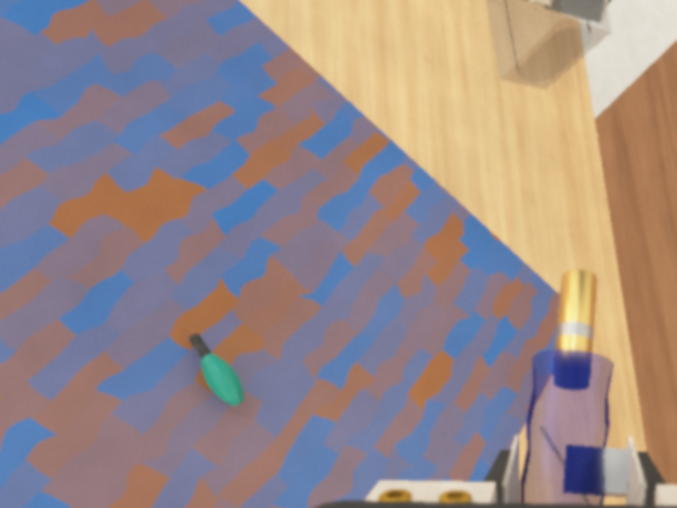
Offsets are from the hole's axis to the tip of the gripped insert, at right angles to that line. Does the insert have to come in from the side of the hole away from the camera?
Yes
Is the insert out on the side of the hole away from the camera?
Yes
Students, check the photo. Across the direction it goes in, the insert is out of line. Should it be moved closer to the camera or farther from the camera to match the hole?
Closer
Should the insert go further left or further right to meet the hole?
right
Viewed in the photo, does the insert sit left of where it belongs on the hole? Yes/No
Yes
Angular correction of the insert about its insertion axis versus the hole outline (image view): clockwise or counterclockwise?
clockwise
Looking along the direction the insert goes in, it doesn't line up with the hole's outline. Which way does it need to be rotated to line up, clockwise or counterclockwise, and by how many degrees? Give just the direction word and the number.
clockwise 38
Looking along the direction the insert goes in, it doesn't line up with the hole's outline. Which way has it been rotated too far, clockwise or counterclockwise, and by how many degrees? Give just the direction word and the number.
counterclockwise 38
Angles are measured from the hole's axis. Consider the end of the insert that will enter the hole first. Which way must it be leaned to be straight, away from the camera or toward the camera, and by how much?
Toward the camera, 14°
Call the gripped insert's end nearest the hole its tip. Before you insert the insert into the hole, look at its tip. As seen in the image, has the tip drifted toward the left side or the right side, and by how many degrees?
The right side, 13 degrees
